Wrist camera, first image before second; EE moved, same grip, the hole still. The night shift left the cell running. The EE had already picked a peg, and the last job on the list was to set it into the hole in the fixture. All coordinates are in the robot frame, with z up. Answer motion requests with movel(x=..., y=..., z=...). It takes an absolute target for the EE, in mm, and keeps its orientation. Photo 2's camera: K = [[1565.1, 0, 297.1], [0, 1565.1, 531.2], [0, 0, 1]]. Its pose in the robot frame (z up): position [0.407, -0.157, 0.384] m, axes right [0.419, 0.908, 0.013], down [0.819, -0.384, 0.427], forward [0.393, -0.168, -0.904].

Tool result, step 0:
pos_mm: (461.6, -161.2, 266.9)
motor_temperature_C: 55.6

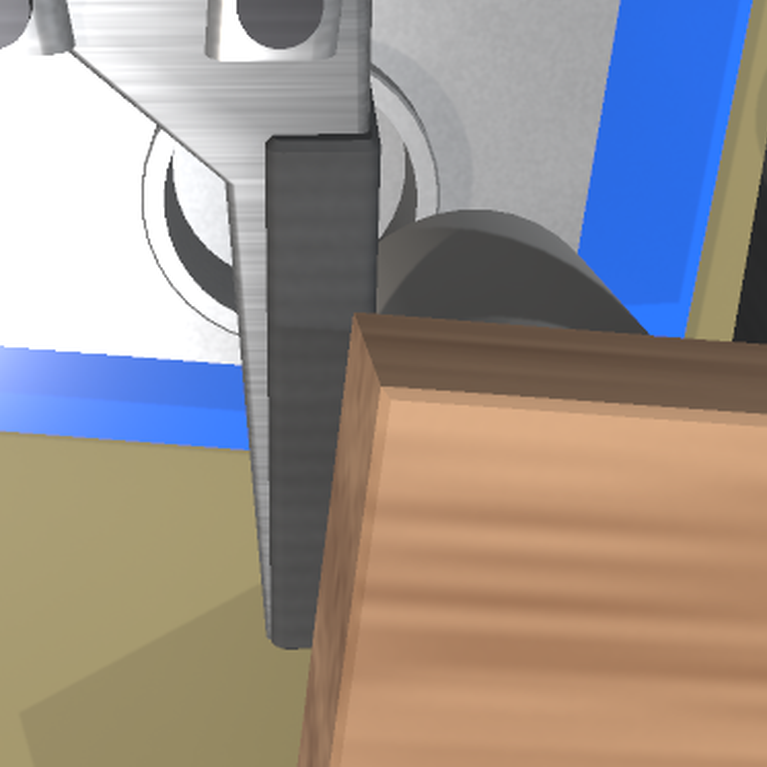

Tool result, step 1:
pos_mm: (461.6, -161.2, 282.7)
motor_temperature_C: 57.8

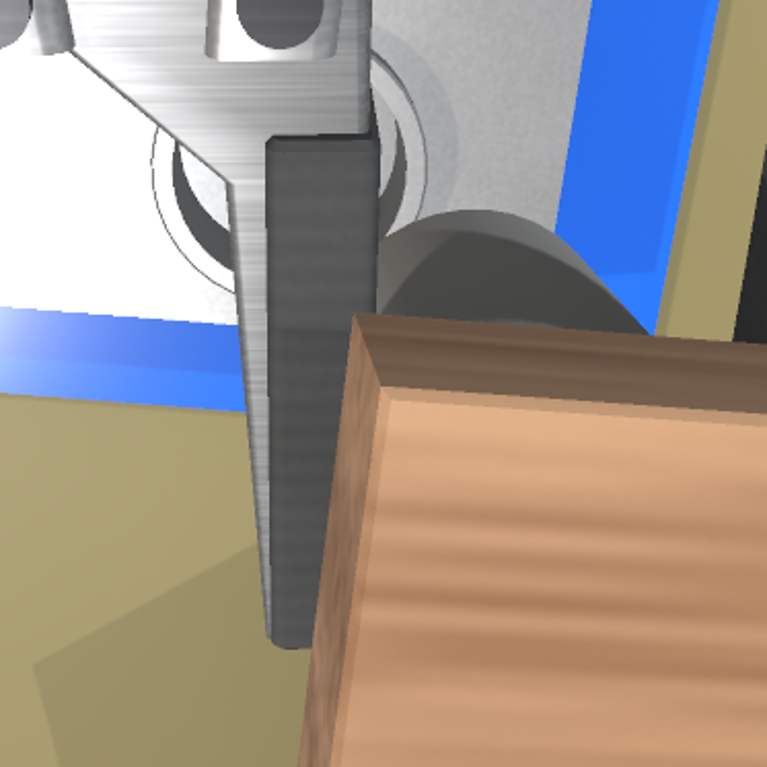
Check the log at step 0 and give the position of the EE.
(461.6, -161.2, 266.9)
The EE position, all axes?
(461.6, -161.2, 282.7)
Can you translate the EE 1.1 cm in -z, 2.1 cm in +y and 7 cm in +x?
movel(x=531.6, y=-140.2, z=271.7)
